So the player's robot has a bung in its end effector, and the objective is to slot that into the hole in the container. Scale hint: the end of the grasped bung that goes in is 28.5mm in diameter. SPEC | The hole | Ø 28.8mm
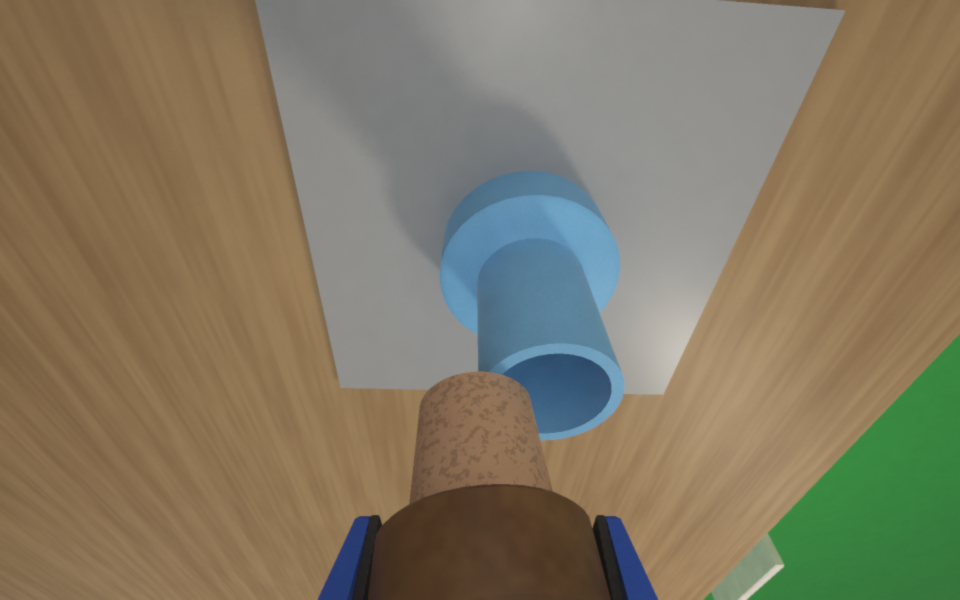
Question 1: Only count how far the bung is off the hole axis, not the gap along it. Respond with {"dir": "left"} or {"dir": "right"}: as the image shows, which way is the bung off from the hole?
{"dir": "left"}
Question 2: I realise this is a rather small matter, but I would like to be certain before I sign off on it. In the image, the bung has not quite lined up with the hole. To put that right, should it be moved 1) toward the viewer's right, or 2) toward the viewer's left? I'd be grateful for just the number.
1
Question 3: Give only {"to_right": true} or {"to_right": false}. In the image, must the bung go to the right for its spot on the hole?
{"to_right": true}
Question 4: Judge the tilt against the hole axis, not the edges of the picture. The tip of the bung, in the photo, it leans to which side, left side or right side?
left
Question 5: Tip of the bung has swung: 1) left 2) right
1
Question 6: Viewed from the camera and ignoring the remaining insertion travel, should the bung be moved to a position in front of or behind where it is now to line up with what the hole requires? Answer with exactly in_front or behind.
in_front
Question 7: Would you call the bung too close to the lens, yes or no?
No
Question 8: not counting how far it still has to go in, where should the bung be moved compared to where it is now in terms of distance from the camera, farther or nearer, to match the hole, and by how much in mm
nearer, 1.2 mm
